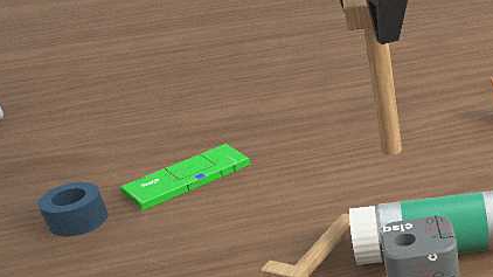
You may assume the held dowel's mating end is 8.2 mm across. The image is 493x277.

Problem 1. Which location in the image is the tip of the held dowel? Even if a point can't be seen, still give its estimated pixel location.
(391, 149)
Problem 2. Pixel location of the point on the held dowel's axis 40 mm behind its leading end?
(377, 50)
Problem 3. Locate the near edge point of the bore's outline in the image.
(405, 246)
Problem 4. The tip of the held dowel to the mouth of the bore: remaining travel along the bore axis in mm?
42 mm
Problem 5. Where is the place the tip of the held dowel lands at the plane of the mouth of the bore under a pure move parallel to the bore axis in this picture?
(403, 239)
